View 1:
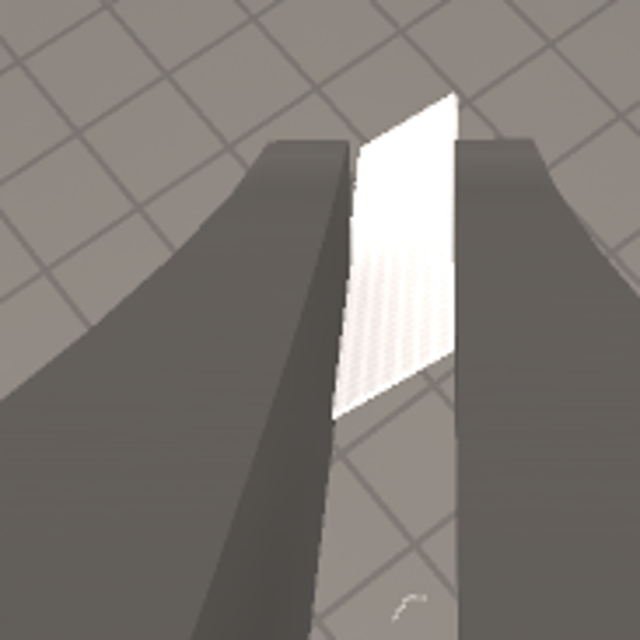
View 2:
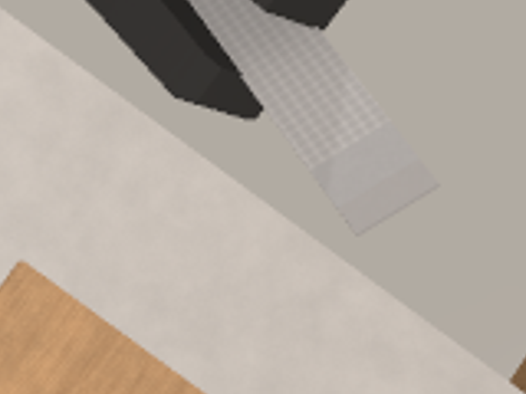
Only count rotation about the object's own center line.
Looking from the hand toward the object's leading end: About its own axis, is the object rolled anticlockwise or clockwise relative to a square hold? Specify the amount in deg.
anticlockwise, 31 degrees
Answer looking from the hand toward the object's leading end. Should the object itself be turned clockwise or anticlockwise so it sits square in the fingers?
clockwise
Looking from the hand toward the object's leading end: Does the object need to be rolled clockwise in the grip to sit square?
yes
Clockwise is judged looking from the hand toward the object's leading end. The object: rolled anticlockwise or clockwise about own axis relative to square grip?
anticlockwise
